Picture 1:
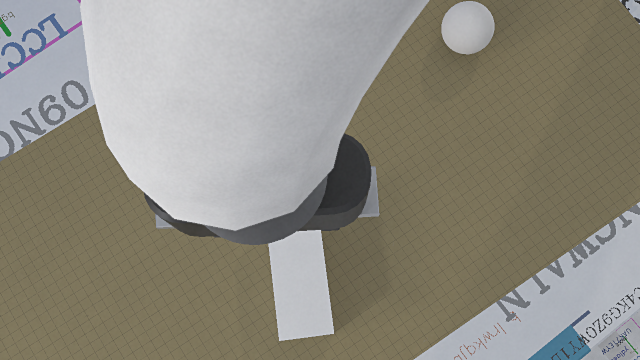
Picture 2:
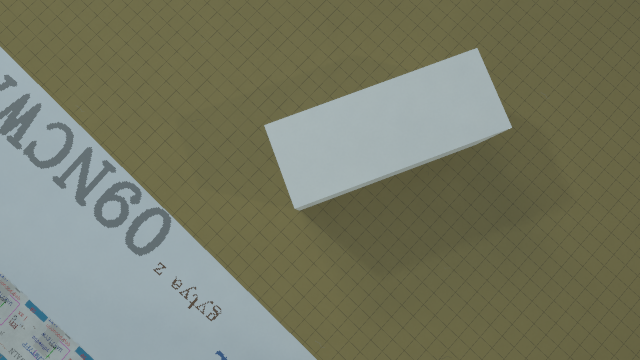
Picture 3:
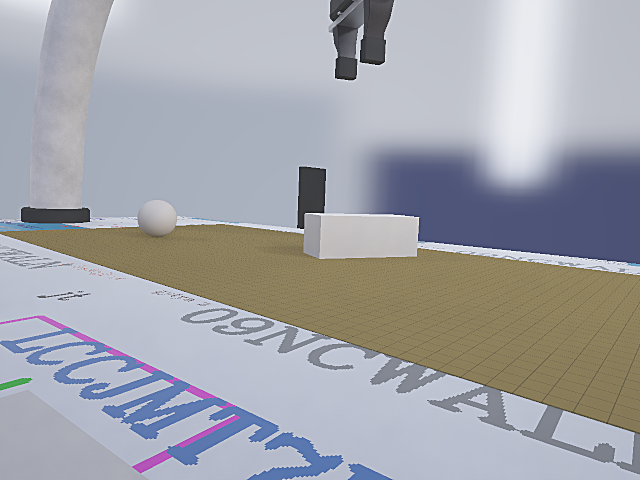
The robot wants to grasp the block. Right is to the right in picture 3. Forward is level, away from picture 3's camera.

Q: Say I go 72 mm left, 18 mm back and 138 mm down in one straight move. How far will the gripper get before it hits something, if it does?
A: All the way
